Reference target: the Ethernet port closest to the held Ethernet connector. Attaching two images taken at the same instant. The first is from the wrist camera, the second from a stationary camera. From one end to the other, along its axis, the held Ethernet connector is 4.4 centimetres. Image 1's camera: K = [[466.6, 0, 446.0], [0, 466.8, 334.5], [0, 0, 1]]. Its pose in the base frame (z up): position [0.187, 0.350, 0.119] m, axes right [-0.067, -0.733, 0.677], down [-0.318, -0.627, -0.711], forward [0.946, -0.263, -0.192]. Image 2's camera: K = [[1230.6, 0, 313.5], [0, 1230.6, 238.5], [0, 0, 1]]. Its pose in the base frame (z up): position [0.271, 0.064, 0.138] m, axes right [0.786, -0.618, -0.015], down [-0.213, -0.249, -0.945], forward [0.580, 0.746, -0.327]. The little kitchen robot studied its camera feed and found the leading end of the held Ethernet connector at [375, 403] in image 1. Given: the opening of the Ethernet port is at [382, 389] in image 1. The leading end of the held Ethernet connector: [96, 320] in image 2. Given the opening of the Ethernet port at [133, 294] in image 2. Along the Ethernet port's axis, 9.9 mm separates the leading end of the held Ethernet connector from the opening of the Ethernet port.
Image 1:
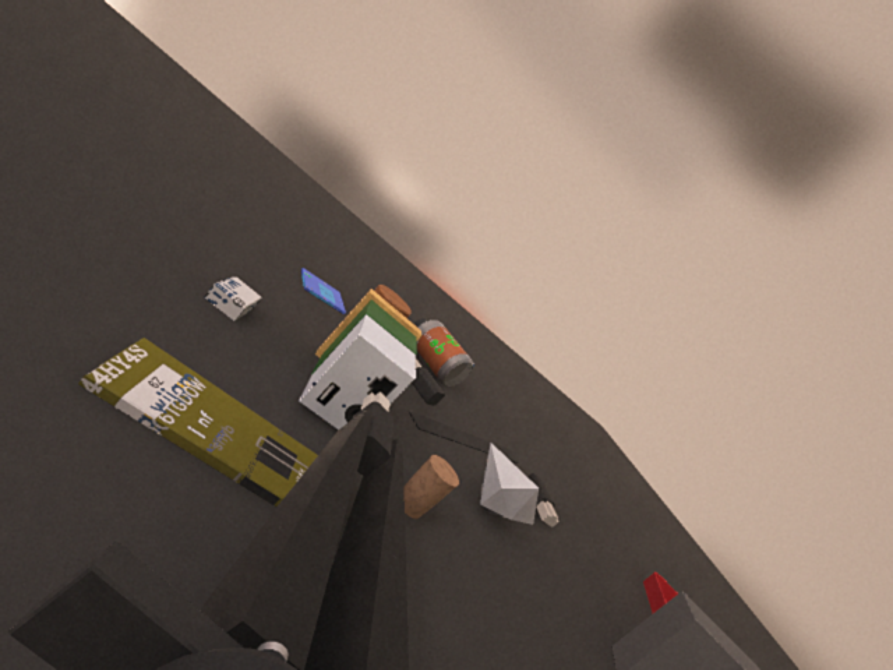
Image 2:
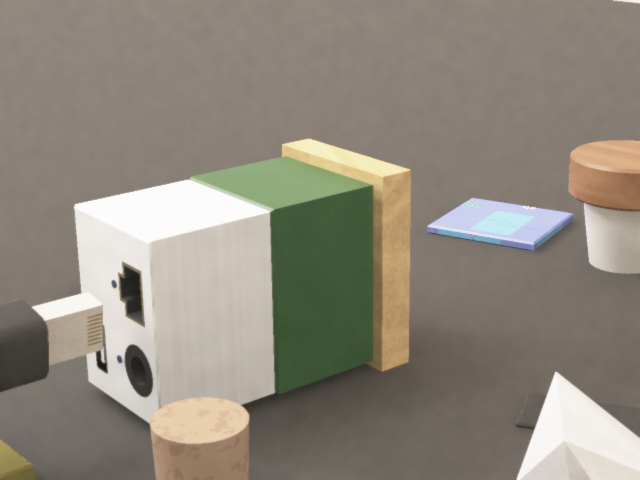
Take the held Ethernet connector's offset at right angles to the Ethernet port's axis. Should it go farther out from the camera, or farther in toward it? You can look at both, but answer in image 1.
Farther in toward the camera, 3.3 mm.
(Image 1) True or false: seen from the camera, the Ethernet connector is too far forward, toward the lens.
False
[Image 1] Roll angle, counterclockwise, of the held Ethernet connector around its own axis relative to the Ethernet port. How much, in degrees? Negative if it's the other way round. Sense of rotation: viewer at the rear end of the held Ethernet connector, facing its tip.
-8.8
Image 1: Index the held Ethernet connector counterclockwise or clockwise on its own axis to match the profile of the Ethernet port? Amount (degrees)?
Counterclockwise, 8.8°
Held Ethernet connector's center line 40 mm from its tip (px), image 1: [367, 450]
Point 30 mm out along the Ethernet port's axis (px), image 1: [377, 418]
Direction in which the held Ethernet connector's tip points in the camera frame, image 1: [-0.07, -0.32, 0.95]
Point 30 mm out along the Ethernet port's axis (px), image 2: [11, 327]
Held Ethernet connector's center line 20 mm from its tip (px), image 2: [13, 343]
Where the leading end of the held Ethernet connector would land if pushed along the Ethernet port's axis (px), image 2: [134, 309]
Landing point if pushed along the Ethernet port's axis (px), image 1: [377, 394]
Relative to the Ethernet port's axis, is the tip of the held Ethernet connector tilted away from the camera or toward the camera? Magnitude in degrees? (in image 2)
0.0°
